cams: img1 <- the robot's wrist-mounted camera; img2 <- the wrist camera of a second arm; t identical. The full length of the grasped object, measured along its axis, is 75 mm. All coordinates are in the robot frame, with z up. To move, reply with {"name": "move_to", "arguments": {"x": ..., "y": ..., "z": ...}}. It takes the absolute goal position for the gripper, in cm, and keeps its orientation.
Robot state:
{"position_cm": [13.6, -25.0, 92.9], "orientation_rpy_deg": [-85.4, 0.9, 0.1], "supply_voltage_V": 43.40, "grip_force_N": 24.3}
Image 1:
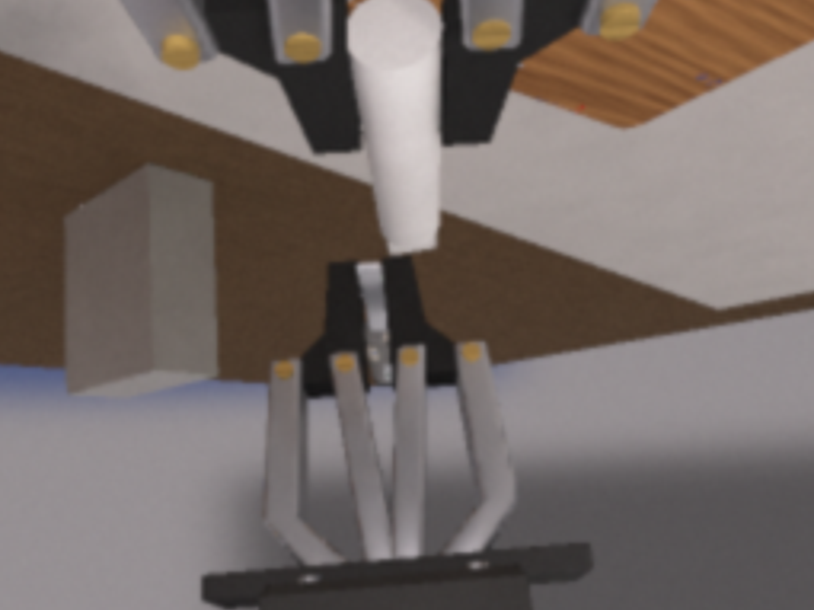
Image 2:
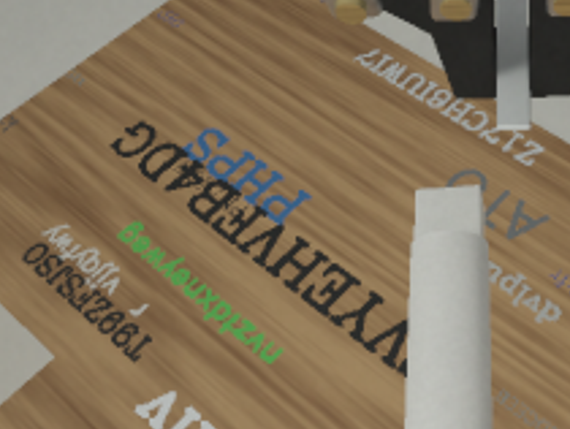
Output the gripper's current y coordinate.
-25.0
